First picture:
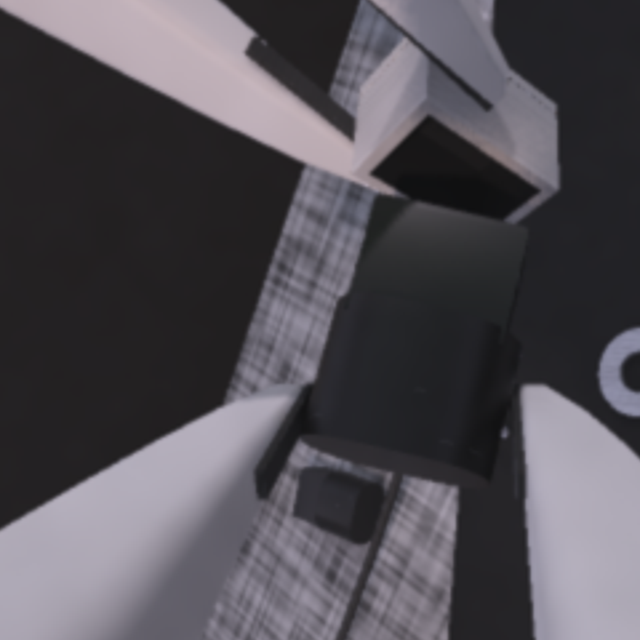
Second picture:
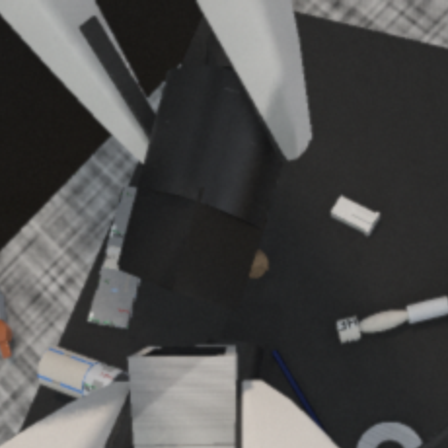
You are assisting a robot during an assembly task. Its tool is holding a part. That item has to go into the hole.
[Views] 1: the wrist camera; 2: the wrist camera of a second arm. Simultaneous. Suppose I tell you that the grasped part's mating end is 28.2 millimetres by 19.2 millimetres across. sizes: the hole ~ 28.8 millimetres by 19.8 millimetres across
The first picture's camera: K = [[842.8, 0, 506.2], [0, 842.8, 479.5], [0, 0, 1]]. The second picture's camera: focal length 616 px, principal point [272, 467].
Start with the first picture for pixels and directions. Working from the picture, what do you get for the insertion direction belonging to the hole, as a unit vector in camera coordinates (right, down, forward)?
[0.00, -0.91, 0.41]

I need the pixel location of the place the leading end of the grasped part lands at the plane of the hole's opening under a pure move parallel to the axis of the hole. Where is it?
[456, 172]

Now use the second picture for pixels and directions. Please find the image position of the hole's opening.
[187, 351]

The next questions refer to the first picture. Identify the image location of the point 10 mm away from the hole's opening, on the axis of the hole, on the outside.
[454, 221]

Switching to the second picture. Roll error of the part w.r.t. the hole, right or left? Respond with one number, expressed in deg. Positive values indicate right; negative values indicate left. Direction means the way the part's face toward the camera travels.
38

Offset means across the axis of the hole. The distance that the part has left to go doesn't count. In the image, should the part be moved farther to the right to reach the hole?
Yes

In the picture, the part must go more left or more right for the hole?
More right

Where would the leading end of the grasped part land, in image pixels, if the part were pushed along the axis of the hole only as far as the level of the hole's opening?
[178, 351]

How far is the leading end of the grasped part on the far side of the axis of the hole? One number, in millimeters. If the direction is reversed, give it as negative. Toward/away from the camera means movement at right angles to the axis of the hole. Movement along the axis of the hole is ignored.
-1.4

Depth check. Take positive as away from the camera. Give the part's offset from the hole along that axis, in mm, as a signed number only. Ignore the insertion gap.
-1.4

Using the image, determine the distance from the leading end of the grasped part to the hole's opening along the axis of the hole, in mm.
15.1 mm

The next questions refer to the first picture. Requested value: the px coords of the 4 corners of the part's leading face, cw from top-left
[380, 192], [526, 226], [520, 268], [390, 238]

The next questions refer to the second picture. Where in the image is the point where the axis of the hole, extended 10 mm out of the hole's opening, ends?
[185, 311]

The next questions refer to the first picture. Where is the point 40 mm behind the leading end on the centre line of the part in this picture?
[403, 432]

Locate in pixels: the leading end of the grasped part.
[454, 232]

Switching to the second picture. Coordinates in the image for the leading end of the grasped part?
[175, 290]

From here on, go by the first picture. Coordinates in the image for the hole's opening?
[456, 182]

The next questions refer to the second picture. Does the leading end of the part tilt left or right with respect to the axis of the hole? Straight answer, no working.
left

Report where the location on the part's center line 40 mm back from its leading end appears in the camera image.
[224, 121]
